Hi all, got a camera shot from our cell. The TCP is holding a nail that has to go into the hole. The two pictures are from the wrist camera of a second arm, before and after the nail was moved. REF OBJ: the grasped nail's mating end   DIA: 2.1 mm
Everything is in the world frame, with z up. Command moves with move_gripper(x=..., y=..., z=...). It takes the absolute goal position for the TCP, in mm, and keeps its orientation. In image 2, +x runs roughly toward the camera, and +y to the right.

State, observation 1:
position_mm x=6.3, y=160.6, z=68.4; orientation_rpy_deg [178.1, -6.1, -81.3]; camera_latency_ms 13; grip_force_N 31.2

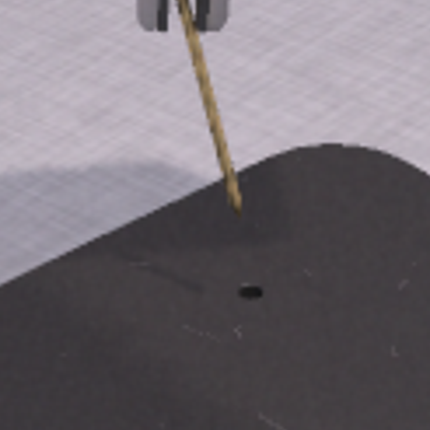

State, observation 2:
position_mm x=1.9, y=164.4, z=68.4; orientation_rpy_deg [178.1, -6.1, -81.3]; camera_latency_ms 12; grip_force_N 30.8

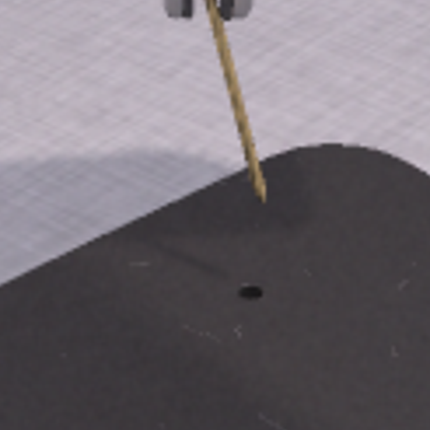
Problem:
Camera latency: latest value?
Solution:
12 ms
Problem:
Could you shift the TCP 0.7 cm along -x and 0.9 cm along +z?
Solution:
move_gripper(x=-5.1, y=164.4, z=77.4)
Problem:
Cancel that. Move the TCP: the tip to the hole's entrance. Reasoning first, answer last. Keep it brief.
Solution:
Now at x=1.9, y=164.4, z=68.4
Move by x=1.8, y=-2.2, z=-17.2
x: 1.9 + 1.8 = 3.7
y: 164.4 - 2.2 = 162.2
z: 68.4 - 17.2 = 51.2
Answer: move_gripper(x=3.7, y=162.2, z=51.2)
